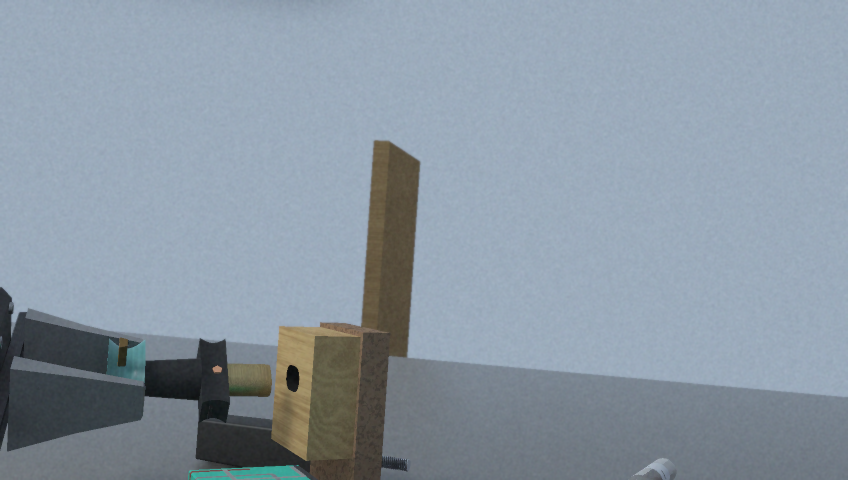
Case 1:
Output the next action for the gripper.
Swing the gripped component's rear end 9° toward the viewer, pivoting on its tip. Twist it 39° anticlockwise, as seen from its rear end. Move the gripped component 0.001 m toward the top of the picture and 0.002 m toward the viewer. Then slide it straight in.

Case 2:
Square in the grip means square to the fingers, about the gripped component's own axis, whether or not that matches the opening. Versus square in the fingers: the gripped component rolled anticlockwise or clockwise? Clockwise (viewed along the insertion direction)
clockwise
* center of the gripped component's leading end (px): (269, 380)
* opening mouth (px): (292, 378)
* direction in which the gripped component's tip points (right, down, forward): [0.94, 0.07, 0.33]
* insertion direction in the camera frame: [0.88, 0.07, 0.48]
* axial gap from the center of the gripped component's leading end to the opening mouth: 0.010 m
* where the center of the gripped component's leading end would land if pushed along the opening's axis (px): (290, 380)
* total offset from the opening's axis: 0.003 m
